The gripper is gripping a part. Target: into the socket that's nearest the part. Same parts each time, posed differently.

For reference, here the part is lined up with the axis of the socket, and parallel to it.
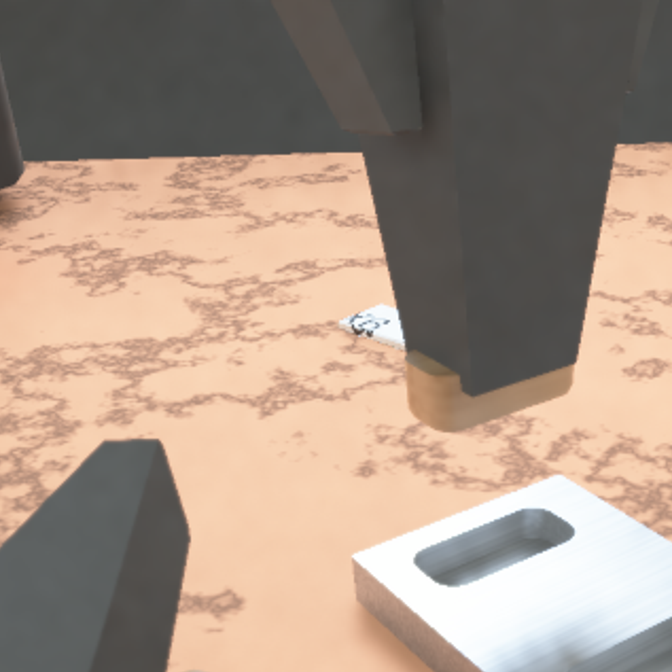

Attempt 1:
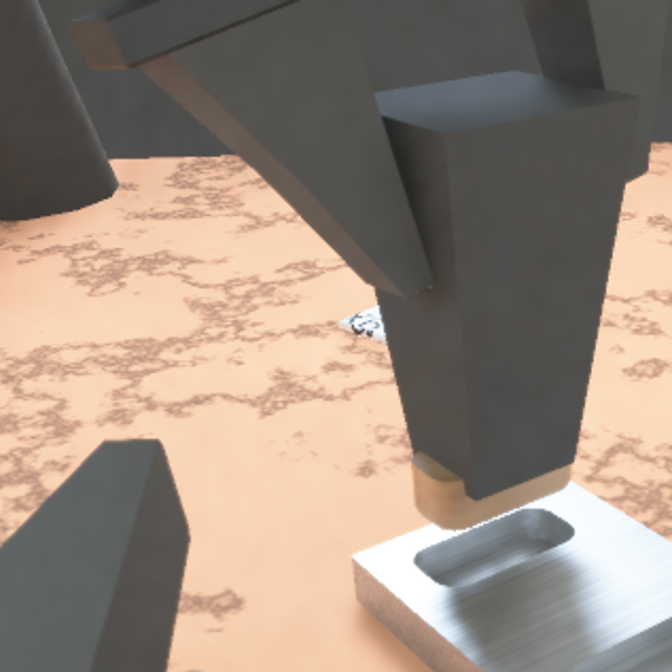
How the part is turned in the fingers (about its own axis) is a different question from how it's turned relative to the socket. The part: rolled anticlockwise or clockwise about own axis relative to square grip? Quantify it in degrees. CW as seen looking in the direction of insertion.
3° anticlockwise

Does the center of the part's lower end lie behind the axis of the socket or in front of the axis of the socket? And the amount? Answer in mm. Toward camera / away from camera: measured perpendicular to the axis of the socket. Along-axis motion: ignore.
0.3 mm in front

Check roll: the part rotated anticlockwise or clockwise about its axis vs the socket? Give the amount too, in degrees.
0°

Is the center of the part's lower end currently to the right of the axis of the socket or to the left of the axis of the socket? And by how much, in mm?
0.1 mm right

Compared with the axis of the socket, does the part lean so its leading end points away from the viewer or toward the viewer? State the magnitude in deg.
0°

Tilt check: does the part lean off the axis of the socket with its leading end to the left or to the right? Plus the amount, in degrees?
0°
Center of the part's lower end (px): (494, 495)
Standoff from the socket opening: 10.9 mm

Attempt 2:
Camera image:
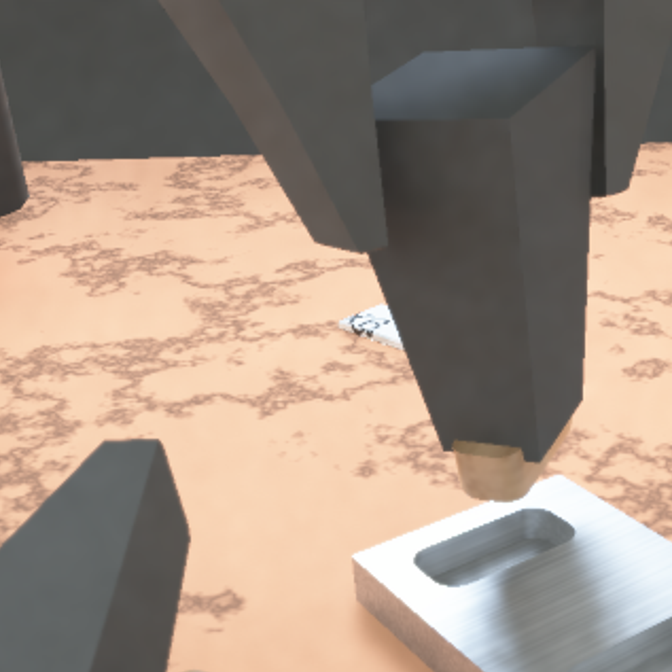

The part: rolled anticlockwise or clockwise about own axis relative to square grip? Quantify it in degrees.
29° anticlockwise

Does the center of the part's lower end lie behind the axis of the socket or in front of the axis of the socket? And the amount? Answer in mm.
9.7 mm behind

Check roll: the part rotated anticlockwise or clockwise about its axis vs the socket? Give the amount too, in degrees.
29° anticlockwise

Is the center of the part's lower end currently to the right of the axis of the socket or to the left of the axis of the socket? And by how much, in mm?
4.7 mm right

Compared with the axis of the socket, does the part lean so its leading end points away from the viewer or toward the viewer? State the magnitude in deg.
5° away

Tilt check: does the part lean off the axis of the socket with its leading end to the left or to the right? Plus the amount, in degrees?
7° right
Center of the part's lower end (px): (519, 457)
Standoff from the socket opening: 13.3 mm

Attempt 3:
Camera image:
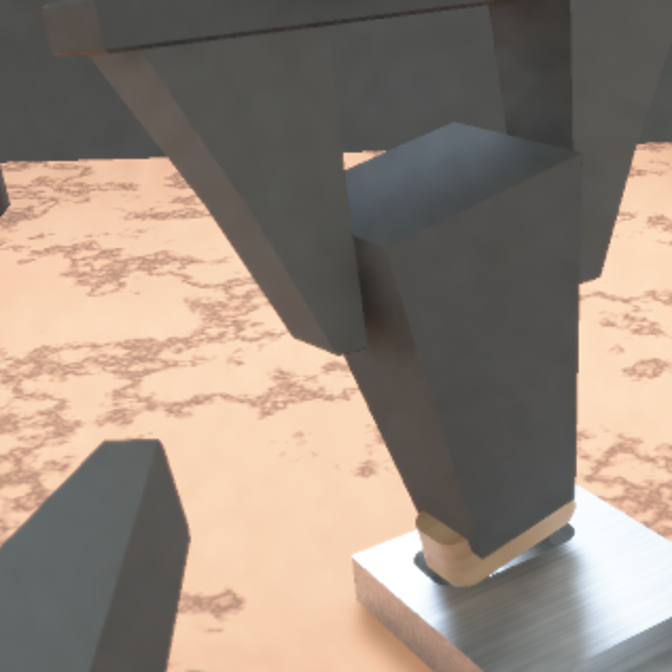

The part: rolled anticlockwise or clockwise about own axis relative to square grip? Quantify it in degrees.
2° anticlockwise

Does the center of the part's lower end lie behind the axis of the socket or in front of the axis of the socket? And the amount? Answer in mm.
2.0 mm in front

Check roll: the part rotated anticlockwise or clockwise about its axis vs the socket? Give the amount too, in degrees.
2° anticlockwise

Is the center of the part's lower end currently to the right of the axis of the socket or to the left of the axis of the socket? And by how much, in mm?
1.5 mm right

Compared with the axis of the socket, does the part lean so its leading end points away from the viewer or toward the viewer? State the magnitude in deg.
6° away

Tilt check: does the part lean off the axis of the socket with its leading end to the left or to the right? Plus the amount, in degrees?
9° right
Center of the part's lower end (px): (503, 537)
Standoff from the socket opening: 2.9 mm

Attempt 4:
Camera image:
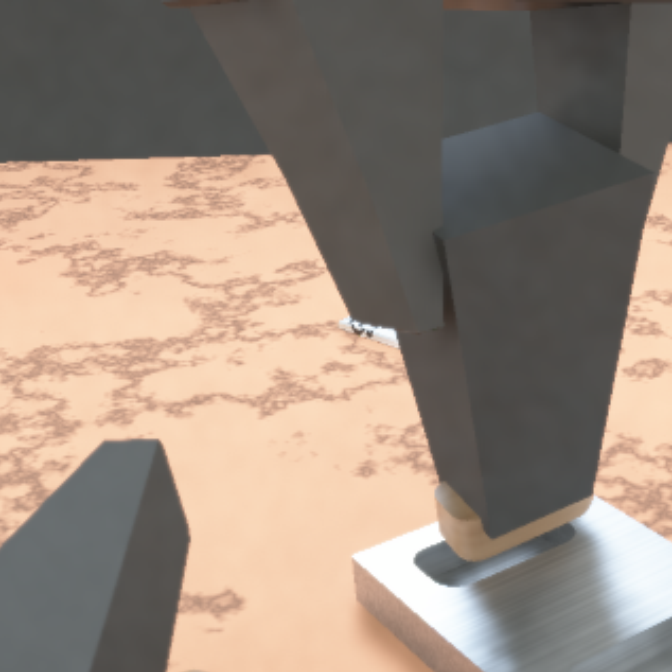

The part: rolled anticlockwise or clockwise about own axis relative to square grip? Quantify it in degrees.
16° clockwise

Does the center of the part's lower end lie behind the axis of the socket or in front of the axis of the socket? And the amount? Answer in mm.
4.7 mm behind

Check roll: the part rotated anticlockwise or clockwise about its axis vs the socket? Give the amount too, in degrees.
6° clockwise

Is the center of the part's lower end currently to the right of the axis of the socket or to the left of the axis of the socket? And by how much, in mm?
4.1 mm right

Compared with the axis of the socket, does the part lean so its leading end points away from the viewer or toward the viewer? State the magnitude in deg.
9° away

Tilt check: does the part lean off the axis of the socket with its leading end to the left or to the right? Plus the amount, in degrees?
2° right
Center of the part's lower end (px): (517, 519)
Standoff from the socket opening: 2.7 mm
